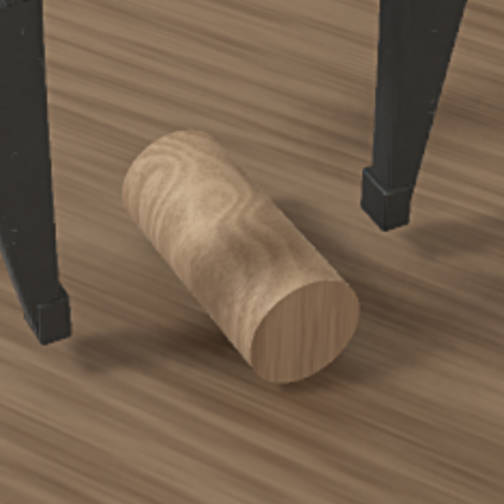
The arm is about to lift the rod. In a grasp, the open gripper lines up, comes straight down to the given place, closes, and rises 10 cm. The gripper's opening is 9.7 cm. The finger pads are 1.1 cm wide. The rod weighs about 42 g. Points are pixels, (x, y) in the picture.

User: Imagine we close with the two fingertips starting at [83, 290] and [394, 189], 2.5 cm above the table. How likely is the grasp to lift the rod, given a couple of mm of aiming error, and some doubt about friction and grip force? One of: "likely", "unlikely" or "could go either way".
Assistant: could go either way
